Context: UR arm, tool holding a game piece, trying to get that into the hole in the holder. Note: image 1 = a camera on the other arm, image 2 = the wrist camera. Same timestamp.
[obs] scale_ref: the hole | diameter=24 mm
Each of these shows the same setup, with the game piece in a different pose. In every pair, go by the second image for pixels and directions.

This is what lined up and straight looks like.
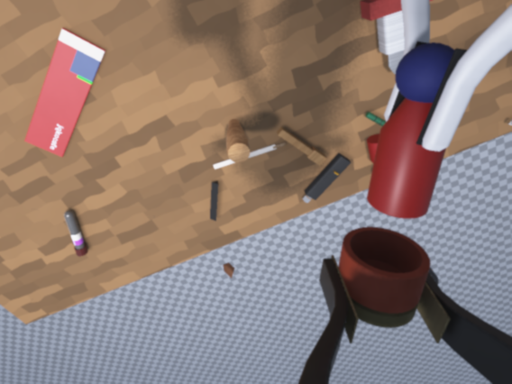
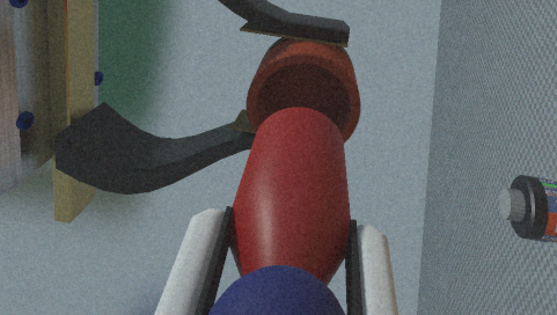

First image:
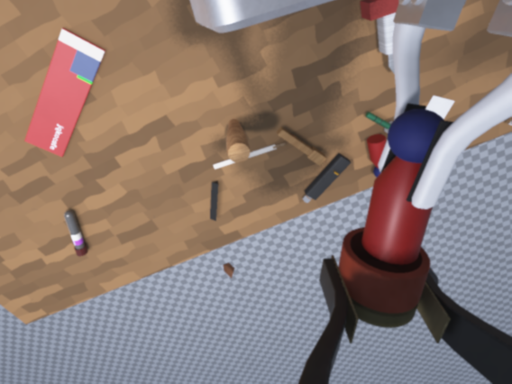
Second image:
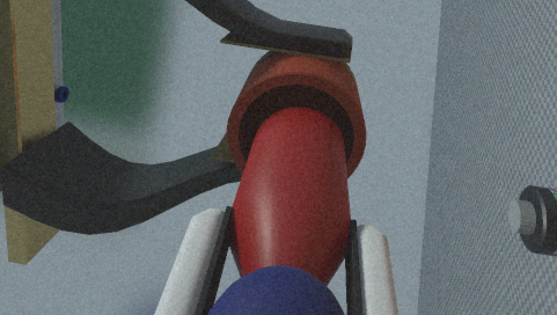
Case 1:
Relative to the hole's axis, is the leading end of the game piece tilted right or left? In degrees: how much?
0°

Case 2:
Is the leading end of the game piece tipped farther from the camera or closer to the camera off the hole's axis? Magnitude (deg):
0°

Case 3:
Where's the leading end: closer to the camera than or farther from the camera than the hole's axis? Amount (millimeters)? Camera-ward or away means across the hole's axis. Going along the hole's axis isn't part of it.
Farther, 1.8 mm

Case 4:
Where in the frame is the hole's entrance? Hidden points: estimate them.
[296, 138]

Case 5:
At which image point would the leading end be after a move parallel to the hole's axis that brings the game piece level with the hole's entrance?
[299, 146]

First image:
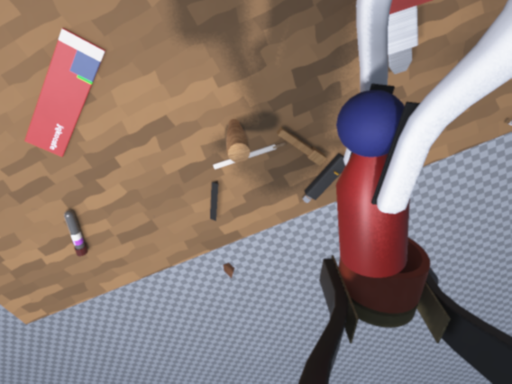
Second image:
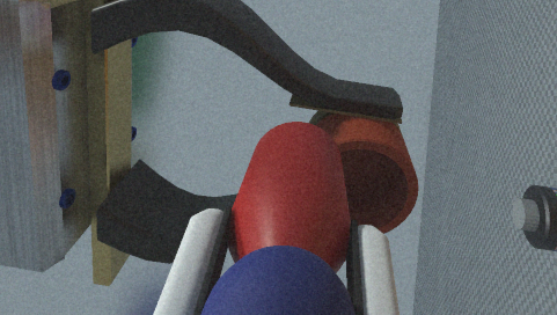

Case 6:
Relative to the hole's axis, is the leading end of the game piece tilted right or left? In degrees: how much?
Left, 1°

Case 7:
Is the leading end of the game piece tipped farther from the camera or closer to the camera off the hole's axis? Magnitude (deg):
Farther, 11°

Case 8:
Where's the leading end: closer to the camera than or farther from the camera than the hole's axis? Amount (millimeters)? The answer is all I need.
Closer, 15.5 mm

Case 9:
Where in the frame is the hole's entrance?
[359, 192]

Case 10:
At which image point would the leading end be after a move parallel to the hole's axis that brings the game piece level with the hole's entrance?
[299, 137]

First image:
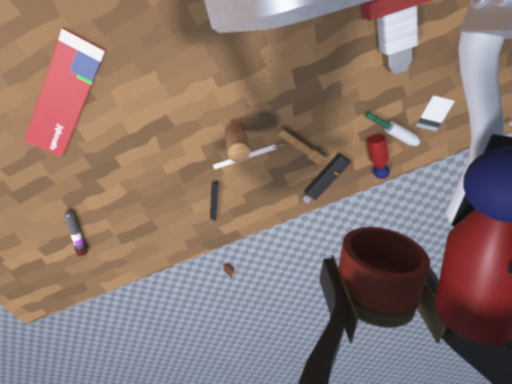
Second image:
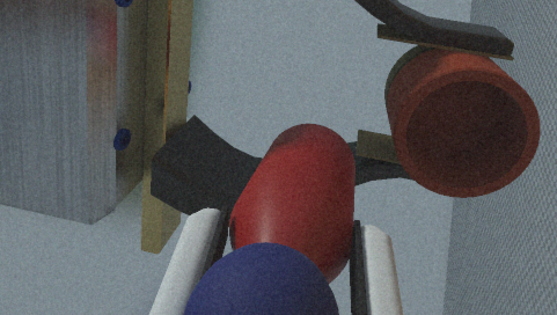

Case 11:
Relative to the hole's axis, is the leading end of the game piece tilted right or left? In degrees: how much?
0°

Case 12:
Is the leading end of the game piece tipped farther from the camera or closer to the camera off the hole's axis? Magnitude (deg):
Farther, 9°

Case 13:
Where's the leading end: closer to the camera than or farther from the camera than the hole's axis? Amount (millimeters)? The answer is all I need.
Farther, 1.1 mm

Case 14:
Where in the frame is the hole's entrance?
[466, 136]

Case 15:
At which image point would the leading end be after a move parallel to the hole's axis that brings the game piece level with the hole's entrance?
[311, 162]

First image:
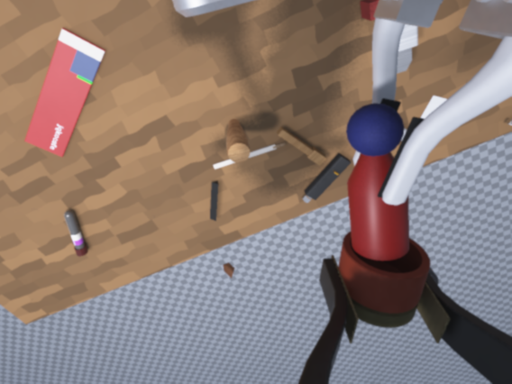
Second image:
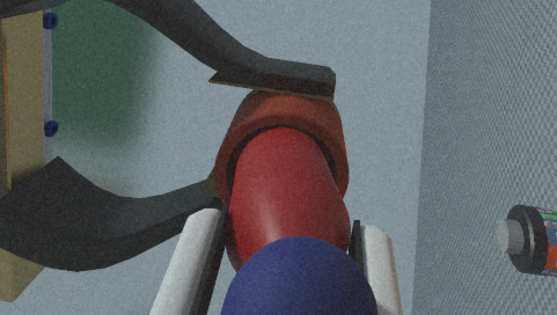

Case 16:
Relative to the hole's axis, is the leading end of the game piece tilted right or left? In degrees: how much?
Left, 5°

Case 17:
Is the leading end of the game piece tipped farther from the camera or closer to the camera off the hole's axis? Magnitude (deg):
Farther, 11°

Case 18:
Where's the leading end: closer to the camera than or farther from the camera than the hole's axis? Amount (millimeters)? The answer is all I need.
Closer, 2.3 mm

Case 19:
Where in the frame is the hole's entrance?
[281, 176]

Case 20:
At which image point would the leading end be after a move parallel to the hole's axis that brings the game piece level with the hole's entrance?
[282, 166]

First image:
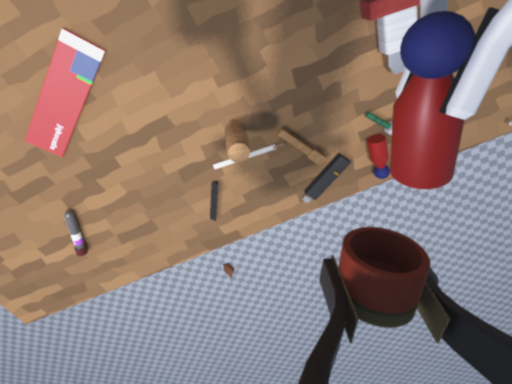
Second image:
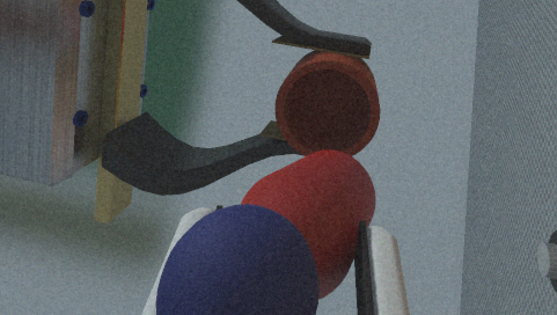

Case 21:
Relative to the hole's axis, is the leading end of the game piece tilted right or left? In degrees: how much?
Right, 12°

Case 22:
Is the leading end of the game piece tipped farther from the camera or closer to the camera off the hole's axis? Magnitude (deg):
Farther, 14°

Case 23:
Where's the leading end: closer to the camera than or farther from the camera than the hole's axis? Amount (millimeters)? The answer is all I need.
Farther, 7.8 mm

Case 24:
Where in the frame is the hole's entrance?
[326, 111]

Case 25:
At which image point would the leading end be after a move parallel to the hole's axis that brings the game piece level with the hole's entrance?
[337, 141]
